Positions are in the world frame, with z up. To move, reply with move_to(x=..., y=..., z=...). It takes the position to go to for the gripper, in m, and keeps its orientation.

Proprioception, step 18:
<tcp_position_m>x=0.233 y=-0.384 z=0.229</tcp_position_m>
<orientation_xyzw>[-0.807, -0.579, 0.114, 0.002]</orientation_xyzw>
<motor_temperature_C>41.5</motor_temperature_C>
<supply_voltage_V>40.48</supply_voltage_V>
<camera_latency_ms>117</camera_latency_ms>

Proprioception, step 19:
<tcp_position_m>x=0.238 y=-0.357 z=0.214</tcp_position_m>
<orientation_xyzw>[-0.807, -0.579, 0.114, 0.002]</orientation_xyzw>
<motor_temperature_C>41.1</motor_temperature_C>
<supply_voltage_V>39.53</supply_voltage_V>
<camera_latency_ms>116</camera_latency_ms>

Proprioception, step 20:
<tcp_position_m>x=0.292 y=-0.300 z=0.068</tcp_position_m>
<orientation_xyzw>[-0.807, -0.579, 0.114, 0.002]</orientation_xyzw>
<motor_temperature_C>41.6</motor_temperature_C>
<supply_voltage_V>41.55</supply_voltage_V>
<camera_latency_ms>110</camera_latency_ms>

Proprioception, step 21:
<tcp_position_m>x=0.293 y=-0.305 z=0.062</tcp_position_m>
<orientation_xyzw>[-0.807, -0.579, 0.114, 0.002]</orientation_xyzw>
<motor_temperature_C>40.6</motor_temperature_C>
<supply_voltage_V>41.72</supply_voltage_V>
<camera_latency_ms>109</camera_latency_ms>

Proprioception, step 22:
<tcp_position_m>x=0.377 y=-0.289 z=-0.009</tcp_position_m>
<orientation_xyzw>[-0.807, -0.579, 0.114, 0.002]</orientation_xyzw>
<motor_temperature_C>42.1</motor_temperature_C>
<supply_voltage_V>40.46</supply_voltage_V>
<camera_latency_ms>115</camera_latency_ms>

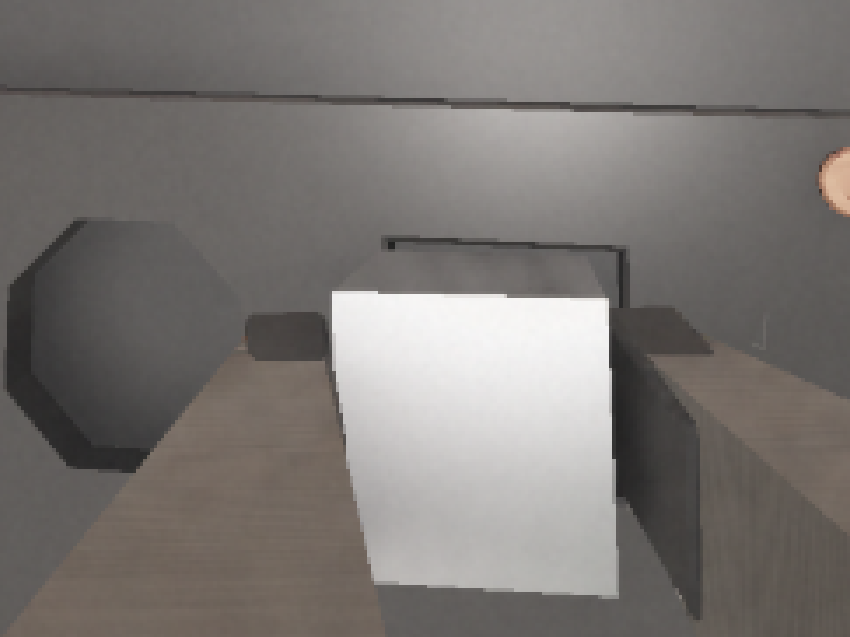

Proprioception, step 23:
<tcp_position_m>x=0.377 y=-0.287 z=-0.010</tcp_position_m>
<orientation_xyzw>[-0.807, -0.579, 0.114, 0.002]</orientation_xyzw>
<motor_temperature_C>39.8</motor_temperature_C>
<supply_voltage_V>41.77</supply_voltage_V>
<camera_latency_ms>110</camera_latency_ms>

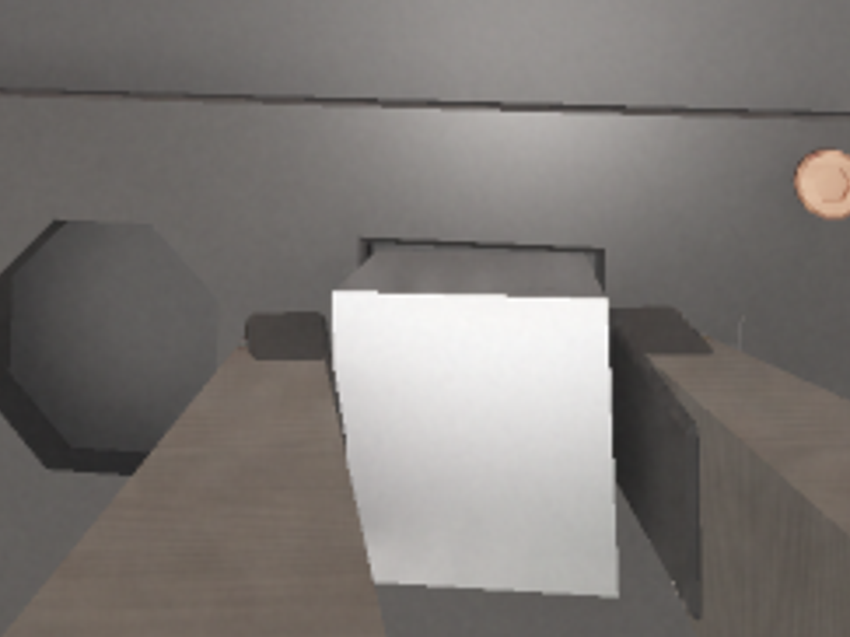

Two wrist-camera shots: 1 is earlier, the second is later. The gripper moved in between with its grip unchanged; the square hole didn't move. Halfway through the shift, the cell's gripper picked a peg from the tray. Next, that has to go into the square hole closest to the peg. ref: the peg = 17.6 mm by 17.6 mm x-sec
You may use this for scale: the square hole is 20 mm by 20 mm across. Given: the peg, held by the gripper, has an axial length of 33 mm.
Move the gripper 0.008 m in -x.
move_to(x=0.369, y=-0.287, z=-0.010)
